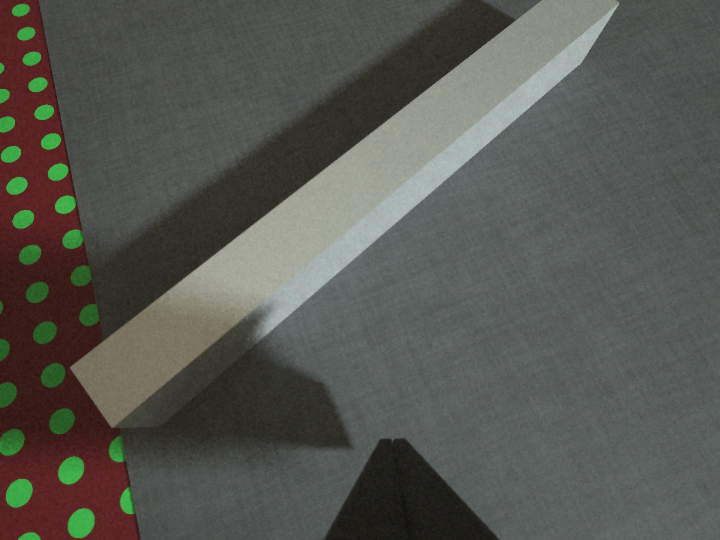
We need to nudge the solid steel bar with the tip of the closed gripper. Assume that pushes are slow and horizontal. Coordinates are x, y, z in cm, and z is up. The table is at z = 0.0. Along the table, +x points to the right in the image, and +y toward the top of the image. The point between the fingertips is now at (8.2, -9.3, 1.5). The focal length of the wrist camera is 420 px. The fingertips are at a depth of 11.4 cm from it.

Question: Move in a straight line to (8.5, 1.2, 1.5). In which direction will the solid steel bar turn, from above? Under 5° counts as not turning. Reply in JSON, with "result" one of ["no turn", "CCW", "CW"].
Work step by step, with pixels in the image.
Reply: The push goes from (392, 462) to (391, 138).
In the image, it goes mostly up.
The center of mass is at (389, 177).
The push's line passes through the center of mass.
Pushing up, through the center of mass, slides it with almost no turn.
Answer: {"result": "no turn"}

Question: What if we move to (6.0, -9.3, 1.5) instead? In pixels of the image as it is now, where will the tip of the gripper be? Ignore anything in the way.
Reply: (309, 462)
